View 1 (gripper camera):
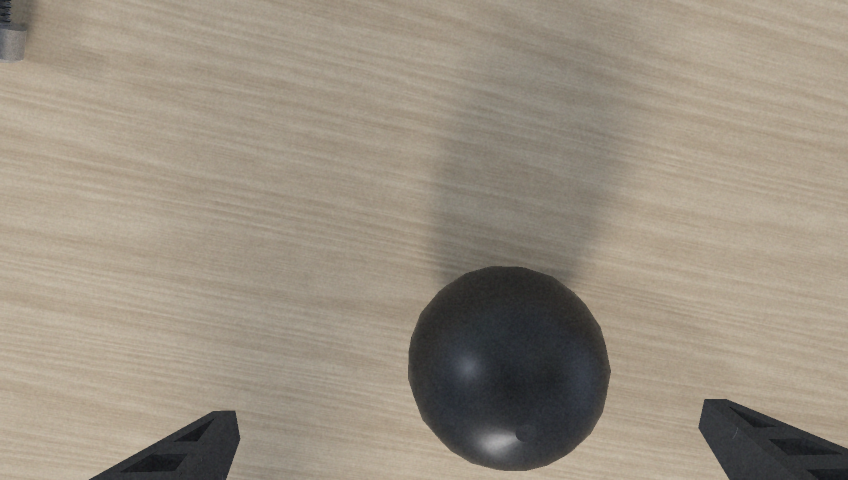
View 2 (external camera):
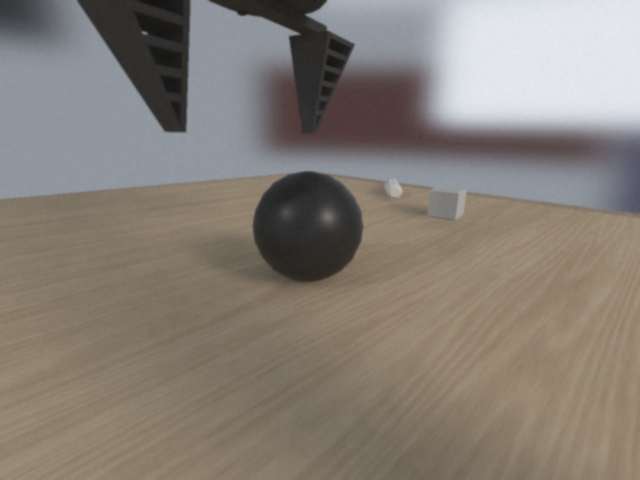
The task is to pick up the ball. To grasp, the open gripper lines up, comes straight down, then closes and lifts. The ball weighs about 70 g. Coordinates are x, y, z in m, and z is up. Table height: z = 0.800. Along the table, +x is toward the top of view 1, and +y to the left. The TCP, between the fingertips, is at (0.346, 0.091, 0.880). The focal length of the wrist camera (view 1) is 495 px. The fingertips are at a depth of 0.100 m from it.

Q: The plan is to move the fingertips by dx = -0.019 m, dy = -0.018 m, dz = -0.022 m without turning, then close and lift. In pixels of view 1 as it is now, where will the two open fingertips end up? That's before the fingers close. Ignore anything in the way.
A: (347, 423) and (711, 414)

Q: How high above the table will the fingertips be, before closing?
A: 0.058 m

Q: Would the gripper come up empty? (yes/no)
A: yes
